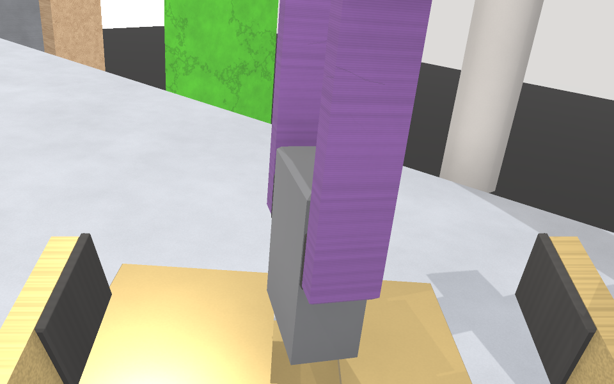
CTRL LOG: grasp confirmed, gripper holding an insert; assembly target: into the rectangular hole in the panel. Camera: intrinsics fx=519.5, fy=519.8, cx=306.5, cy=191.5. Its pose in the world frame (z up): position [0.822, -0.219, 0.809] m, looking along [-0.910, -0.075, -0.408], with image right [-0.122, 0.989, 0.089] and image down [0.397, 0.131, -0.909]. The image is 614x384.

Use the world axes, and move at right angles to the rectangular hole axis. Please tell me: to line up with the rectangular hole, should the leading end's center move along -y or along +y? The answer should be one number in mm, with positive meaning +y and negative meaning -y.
-0.5
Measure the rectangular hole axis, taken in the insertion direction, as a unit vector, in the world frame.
[0.00, 0.00, -1.00]
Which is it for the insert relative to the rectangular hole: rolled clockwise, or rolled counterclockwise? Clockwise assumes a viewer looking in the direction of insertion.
Counterclockwise
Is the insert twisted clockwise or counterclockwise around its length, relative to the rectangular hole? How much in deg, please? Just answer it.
Counterclockwise, 14°
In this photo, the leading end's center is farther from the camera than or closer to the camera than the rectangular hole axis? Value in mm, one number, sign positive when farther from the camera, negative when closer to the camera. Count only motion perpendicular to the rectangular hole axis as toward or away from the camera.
-4.7
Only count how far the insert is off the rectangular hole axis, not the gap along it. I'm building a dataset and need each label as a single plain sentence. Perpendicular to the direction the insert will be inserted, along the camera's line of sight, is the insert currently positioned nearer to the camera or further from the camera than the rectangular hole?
It is positioned nearer to the camera.
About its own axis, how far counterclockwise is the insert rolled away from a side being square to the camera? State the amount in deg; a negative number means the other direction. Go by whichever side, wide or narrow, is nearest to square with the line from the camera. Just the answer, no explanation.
+19
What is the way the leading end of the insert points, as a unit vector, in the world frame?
[0.00, 0.00, -1.00]
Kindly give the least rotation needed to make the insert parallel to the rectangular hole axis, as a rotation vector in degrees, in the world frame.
[0, 0, 0]
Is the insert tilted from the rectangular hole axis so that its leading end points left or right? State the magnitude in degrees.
0°
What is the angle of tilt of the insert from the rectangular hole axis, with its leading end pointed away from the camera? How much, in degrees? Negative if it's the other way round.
0
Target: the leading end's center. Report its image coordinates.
(308, 324)
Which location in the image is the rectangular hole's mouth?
(305, 342)
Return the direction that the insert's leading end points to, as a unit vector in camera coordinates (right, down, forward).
[-0.09, 0.91, 0.41]
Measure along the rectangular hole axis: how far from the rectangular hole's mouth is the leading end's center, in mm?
11.2 mm
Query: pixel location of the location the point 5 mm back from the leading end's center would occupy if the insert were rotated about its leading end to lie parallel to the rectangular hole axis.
(309, 310)
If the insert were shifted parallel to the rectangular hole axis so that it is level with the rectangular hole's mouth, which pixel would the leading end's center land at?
(304, 352)
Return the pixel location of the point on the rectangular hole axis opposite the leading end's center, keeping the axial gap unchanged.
(308, 314)
